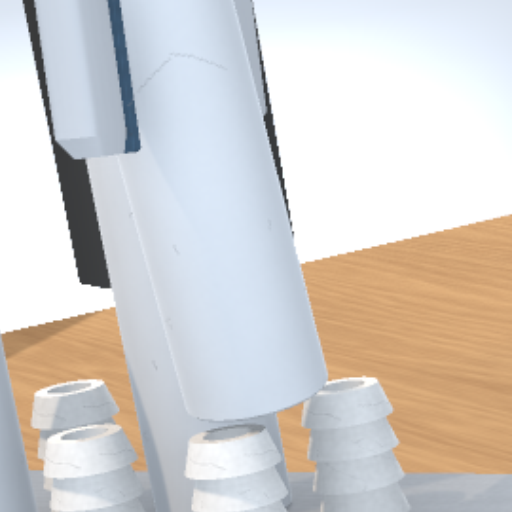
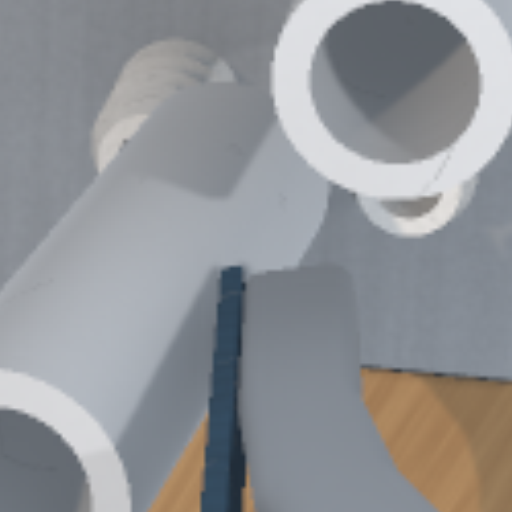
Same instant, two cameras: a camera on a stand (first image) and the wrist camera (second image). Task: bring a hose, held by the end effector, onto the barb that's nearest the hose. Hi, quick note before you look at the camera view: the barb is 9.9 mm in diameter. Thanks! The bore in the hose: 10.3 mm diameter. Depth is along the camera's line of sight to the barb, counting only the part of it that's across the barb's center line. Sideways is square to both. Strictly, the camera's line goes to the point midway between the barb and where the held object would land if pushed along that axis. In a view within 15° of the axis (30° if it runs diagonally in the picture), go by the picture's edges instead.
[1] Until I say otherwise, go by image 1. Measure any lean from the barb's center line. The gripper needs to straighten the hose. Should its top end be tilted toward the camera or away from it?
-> away
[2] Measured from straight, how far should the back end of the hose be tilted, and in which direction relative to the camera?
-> 8°, away from the camera
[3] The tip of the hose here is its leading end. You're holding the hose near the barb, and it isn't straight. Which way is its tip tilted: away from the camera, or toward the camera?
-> away
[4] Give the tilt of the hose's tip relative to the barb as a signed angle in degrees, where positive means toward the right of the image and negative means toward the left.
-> +4°
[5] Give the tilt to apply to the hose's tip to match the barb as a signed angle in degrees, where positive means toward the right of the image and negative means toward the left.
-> -4°
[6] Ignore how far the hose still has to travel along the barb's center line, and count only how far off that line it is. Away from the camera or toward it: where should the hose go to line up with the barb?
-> Toward it
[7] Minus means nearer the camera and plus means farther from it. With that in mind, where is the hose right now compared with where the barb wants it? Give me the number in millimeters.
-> +5.2 mm
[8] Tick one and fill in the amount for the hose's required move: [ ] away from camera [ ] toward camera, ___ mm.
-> Toward camera, 5.2 mm
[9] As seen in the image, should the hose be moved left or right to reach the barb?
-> Left
